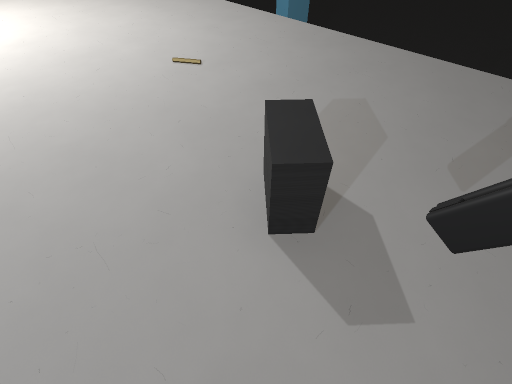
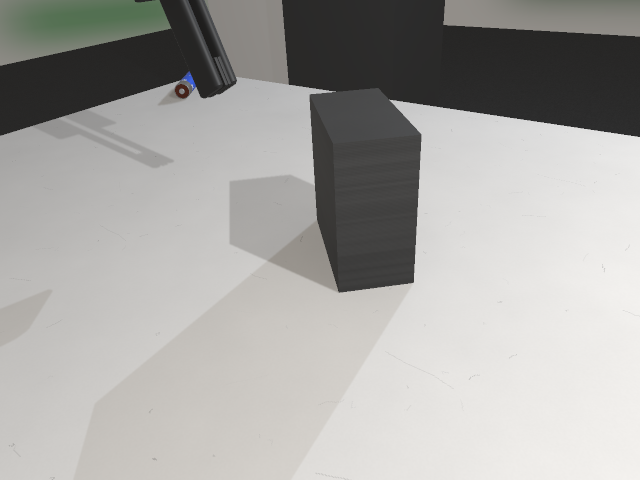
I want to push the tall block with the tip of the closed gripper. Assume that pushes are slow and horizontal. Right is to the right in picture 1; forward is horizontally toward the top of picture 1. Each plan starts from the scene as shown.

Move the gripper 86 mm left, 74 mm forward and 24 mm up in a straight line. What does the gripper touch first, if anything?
Nothing

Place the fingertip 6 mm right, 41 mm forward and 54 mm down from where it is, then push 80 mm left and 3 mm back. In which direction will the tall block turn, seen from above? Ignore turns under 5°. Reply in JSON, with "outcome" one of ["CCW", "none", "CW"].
{"outcome": "CW"}

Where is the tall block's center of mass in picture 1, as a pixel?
[290, 167]

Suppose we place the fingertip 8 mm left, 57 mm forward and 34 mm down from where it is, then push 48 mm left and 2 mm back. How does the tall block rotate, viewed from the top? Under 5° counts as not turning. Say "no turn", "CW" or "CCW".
CW

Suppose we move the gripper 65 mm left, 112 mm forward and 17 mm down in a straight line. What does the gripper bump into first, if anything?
The tall block

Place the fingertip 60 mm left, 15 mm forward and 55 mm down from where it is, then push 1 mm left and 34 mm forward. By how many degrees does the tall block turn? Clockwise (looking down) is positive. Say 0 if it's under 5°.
0
